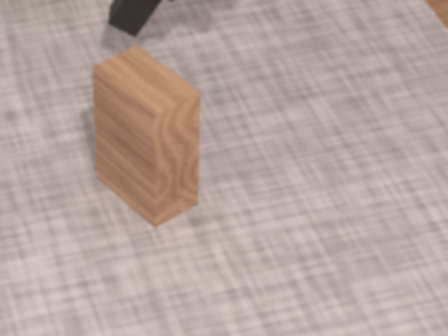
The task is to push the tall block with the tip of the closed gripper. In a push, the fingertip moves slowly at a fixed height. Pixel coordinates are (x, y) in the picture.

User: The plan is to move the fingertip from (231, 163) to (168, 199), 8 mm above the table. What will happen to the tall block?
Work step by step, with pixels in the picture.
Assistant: In the picture, it goes mostly left.
The center of mass is at (146, 137). Projected to the push's height, it's at (146, 178).
The push's line passes below the center of mass.
Pushing left, below the center of mass, turns it clockwise.
Answer: It slides, and turns clockwise by about 40° (seen from above).
